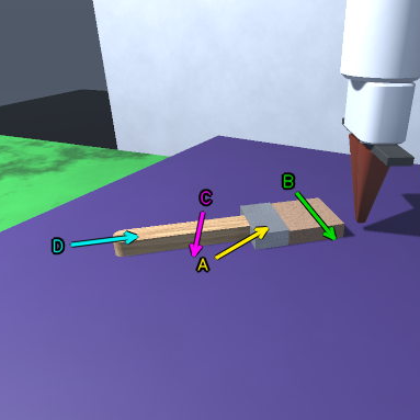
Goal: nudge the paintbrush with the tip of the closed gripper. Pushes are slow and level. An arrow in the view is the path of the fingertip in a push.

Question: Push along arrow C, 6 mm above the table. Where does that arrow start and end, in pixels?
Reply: From [202, 213] to [194, 254]

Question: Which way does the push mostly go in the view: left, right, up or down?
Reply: down

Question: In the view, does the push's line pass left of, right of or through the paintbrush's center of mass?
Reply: Left of it

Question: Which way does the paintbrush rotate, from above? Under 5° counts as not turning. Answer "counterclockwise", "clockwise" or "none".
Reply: counterclockwise
